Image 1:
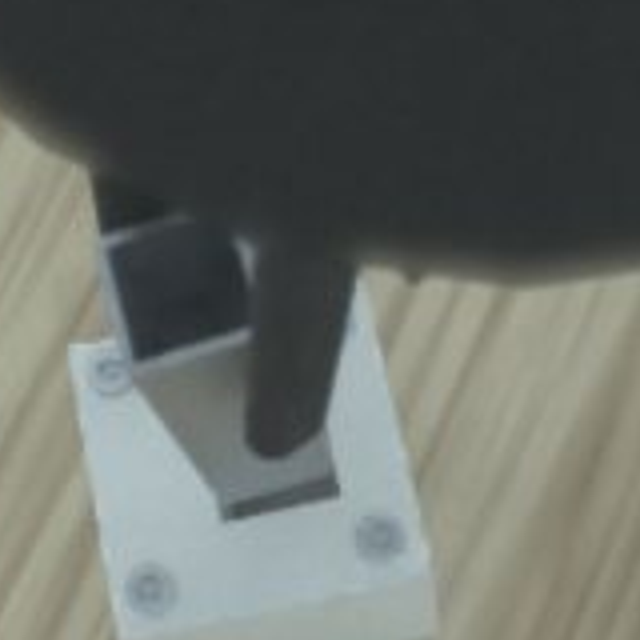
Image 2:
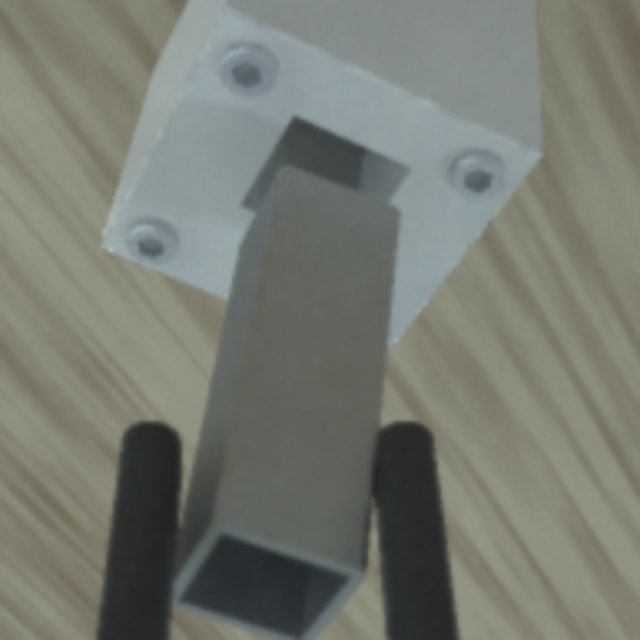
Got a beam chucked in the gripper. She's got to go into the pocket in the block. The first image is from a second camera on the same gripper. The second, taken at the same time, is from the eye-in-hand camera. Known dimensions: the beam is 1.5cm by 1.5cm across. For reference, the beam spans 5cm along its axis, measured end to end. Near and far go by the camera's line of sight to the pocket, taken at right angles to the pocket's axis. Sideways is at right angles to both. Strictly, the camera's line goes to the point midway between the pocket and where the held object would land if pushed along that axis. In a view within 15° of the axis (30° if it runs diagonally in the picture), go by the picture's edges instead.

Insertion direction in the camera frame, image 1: [0.12, 0.29, 0.95]

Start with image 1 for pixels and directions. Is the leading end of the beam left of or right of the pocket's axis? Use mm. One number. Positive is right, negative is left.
0
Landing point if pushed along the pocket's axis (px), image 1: [269, 452]
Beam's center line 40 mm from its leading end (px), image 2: [275, 505]
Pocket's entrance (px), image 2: [324, 187]
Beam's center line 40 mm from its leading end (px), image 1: [200, 320]

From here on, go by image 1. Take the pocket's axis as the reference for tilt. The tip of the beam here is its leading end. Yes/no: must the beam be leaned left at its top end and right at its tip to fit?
no
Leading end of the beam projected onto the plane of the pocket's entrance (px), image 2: [324, 187]
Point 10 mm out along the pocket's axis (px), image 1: [260, 429]
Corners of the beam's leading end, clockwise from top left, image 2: [282, 162], [403, 209], [351, 292], [236, 249]

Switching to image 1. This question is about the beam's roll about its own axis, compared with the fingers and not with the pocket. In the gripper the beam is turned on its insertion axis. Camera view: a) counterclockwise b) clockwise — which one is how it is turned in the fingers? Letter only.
b

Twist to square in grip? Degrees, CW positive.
-21°
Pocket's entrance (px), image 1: [269, 452]
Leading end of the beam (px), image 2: [318, 230]
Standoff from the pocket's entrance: 8 mm
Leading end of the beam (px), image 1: [262, 433]
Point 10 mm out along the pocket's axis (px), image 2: [317, 240]
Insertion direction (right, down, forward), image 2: [0.11, -0.68, 0.73]

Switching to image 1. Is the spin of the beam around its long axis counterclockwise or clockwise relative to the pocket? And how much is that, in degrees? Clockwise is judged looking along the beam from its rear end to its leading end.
Counterclockwise, 4°
